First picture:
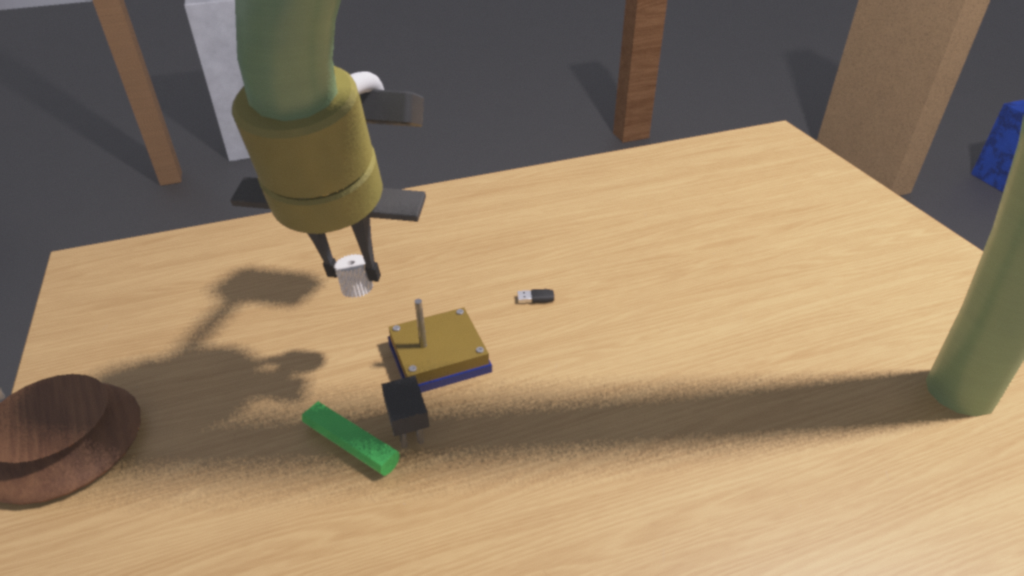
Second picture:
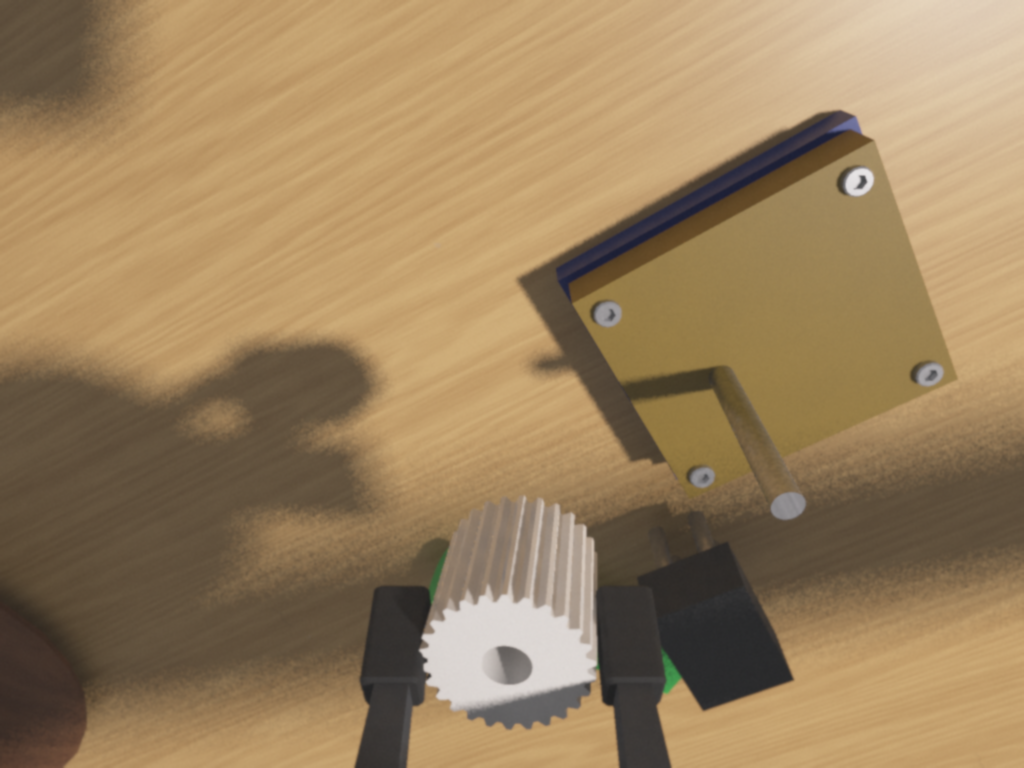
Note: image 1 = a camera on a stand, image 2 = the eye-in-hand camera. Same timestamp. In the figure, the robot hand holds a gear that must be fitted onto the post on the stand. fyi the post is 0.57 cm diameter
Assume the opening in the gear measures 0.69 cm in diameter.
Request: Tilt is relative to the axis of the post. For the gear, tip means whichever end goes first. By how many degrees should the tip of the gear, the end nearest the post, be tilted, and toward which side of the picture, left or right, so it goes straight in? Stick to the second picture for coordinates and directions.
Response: 5° to the left
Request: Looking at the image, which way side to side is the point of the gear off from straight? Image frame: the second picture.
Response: Right
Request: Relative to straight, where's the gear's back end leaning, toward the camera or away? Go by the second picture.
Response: It's leaning toward the camera.
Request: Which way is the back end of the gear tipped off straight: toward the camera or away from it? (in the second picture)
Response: The back end is tipped toward the camera.
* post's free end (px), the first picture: (418, 301)
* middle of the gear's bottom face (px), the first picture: (357, 288)
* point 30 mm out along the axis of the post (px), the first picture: (414, 269)
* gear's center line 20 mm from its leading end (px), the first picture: (351, 266)
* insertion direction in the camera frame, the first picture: [0.00, 0.78, 0.62]
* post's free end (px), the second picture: (788, 506)
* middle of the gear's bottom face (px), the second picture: (523, 557)
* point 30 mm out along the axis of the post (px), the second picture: (861, 646)
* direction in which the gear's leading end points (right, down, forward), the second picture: [0.11, -0.41, 0.90]
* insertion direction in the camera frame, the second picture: [0.00, -0.48, 0.88]
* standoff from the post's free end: 9.0 mm
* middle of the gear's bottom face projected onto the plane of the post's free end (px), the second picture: (522, 521)
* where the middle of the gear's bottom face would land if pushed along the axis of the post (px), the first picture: (359, 298)
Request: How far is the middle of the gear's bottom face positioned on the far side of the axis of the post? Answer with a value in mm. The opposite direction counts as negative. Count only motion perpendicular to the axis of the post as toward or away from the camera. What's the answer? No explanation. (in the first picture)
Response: 13.8
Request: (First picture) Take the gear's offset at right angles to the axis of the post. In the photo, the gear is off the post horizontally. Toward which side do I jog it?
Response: The right side
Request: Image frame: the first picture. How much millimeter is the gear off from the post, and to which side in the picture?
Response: 42.7 mm to the left
